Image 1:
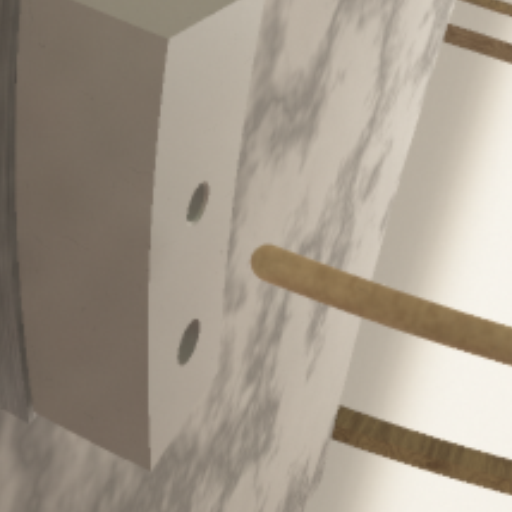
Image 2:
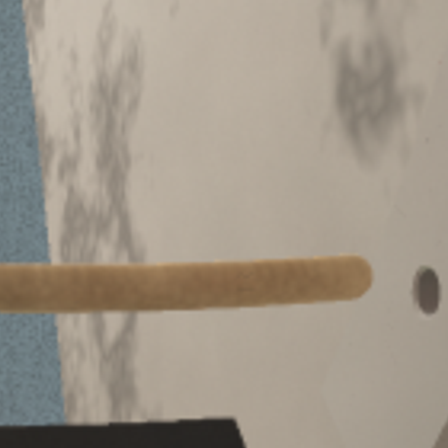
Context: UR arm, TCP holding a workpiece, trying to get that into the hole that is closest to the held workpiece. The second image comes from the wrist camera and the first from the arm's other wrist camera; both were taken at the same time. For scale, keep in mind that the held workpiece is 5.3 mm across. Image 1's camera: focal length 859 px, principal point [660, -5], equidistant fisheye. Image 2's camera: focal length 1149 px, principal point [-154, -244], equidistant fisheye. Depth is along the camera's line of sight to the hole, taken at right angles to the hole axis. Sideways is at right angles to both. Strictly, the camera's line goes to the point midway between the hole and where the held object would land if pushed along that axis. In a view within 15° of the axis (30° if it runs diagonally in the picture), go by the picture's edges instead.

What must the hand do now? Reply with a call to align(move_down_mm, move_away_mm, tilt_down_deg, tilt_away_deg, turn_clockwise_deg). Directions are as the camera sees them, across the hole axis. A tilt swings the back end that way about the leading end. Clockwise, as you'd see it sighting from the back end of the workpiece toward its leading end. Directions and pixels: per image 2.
align(2.6, 3.6, 0, 0, 0)
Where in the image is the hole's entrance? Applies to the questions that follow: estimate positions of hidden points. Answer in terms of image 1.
[198, 204]
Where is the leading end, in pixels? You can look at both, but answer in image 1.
[252, 256]
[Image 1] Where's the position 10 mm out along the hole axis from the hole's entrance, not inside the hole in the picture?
[261, 229]
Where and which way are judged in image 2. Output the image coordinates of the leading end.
[370, 275]
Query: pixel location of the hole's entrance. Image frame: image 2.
[425, 292]
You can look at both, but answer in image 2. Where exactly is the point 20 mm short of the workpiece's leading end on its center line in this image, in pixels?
[208, 285]
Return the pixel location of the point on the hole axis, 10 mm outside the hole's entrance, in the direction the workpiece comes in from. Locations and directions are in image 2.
[353, 299]
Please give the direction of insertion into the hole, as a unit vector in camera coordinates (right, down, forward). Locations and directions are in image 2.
[1.00, 0.07, 0.02]
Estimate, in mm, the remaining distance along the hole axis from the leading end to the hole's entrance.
9.5 mm
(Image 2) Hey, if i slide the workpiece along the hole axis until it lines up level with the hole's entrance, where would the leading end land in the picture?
[440, 269]
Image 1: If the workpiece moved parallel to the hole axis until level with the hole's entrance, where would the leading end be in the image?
[193, 231]
